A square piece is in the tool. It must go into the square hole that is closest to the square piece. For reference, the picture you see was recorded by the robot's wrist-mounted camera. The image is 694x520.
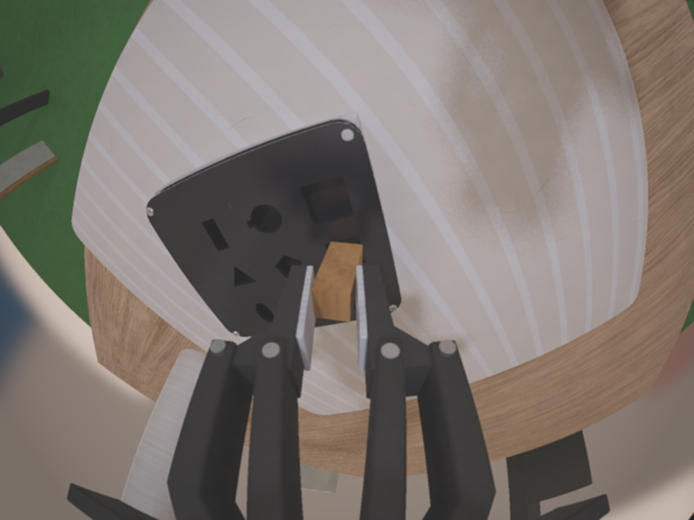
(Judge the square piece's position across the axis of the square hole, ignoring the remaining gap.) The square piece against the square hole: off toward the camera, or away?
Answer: toward the camera
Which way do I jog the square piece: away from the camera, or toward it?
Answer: away
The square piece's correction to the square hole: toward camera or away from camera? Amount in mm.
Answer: Away from camera, 1.3 mm.
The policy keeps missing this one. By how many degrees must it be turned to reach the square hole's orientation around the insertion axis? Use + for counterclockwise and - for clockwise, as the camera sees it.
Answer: 15°
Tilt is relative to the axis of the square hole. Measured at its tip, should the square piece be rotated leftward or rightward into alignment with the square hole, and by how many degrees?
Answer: Leftward, 11°
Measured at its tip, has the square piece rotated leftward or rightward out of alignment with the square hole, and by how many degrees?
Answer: Rightward, 11°
